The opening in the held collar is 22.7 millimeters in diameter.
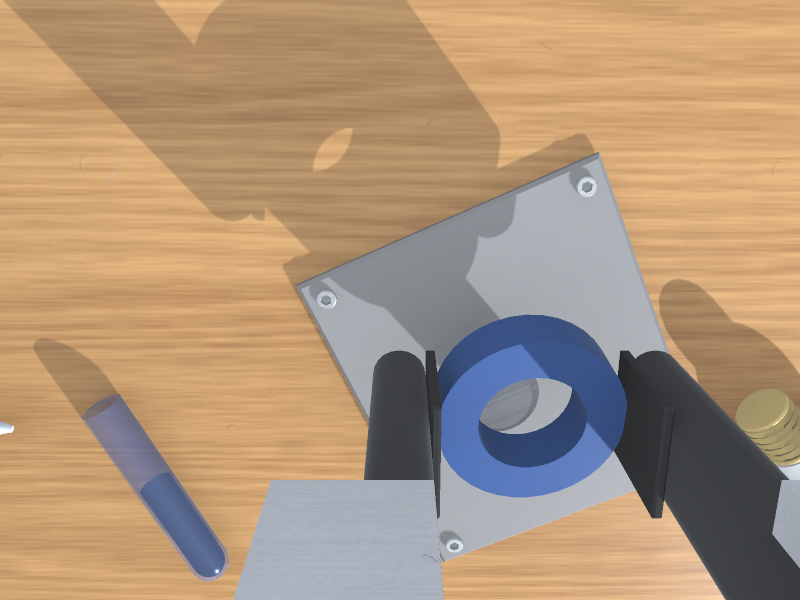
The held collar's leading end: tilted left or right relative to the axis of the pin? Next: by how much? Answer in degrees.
0.0°
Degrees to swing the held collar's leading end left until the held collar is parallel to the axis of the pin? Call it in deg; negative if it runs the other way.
0.0
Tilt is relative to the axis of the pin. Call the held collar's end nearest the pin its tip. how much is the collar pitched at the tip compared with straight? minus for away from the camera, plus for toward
+7.0°
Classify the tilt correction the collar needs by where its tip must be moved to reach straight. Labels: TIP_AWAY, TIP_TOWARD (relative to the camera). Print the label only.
TIP_AWAY
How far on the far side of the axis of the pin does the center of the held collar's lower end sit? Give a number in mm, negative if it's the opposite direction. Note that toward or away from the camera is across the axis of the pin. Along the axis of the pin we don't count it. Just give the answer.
-1.2
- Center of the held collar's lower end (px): x=521, y=392
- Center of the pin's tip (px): x=498, y=399
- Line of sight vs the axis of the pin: 29.6°
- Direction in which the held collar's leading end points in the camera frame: [-0.06, -0.46, 0.89]
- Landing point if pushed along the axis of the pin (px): x=519, y=387
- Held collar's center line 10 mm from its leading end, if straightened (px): x=529, y=415
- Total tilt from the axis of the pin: 7.0°
